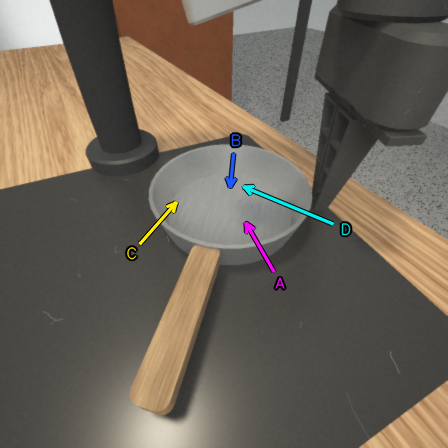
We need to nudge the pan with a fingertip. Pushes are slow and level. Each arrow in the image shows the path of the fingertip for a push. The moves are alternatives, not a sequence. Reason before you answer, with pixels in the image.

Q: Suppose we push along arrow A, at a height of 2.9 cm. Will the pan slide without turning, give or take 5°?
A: Center of mass: [227, 208]
Path: [273, 271] to [246, 223]
Looking along the push, its line passes 0.2 cm right of the center of mass.
That leaves almost no lever to turn it.
Answer: Yes.

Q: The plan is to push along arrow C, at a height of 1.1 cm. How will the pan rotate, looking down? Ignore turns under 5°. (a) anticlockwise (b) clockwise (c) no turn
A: Center of mass: [227, 208]
Path: [140, 243] to [175, 203]
Looking along the push, its line passes 5.3 cm left of the center of mass.
Pushing on the left turns it clockwise.
Answer: b
